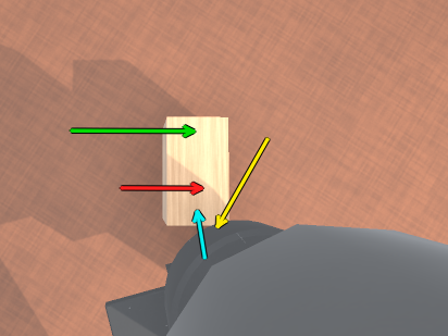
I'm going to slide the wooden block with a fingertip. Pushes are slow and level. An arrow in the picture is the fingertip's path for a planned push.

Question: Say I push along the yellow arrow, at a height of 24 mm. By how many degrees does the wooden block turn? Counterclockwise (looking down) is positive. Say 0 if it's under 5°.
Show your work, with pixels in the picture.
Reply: The push goes from (267, 139) to (217, 226).
In the picture, it goes mostly down.
The center of mass is at (192, 172).
The push's line passes right of the center of mass.
Pushing down, right of the center of mass, turns it clockwise.
Answer: -22
